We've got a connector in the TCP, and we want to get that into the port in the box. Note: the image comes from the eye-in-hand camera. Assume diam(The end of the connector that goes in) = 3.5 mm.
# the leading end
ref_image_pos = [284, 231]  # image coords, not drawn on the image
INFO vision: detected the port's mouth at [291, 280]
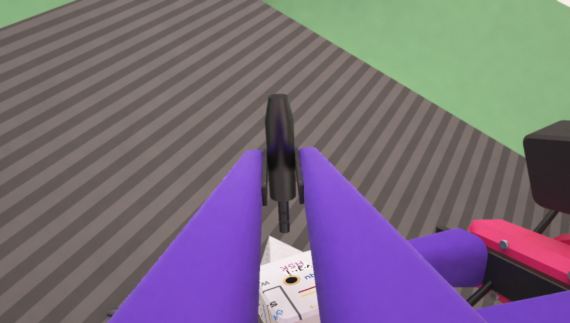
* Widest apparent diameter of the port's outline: 12 px
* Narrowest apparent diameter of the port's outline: 6 px
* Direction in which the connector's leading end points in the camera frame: [0.04, 0.91, 0.41]
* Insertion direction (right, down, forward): [0.15, 0.96, 0.24]
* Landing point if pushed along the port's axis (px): [293, 282]

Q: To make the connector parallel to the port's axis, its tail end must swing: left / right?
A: Left

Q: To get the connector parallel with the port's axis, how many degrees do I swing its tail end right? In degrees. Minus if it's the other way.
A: -5

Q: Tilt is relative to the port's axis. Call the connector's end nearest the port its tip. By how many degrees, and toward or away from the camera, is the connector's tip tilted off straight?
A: 11 degrees, away from the camera.

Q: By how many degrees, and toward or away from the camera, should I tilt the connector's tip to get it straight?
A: 11 degrees, toward the camera.

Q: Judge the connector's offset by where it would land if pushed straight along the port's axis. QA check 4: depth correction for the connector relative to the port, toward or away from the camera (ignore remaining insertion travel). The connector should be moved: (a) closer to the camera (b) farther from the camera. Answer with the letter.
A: b

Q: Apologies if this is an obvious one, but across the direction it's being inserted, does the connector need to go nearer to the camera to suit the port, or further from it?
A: further
